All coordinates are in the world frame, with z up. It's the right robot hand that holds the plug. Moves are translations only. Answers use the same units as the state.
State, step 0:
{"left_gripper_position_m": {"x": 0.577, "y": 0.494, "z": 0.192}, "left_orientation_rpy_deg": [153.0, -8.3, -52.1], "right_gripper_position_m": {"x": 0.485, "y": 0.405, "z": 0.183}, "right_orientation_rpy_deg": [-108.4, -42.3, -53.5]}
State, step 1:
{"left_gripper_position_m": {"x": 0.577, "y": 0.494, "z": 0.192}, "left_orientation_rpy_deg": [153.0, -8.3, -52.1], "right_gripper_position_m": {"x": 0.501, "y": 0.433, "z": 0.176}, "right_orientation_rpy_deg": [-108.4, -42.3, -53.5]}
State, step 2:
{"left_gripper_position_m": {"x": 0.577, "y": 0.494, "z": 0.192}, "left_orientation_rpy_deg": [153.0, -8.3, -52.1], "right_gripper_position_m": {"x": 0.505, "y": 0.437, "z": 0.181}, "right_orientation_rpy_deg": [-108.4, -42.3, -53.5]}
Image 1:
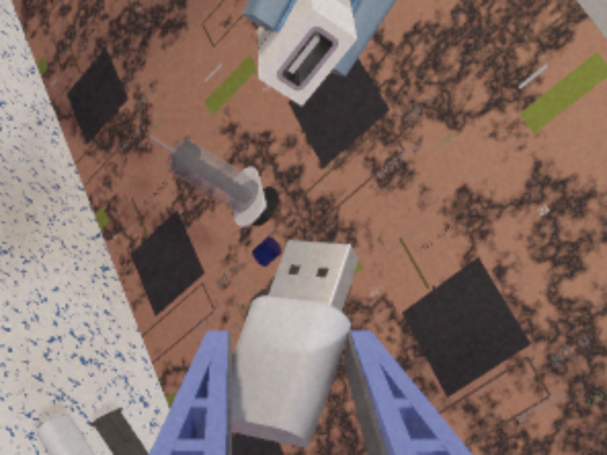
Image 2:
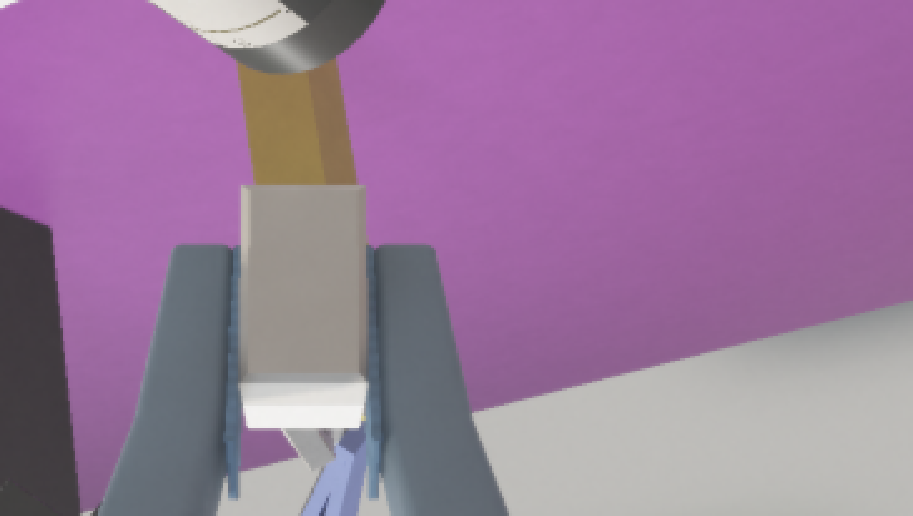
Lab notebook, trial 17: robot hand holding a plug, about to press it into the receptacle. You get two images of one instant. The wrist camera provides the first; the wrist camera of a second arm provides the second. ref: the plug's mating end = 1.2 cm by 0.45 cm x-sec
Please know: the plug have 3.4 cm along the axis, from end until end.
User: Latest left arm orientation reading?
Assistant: [153.0, -8.3, -52.1]

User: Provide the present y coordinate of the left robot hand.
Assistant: 0.494
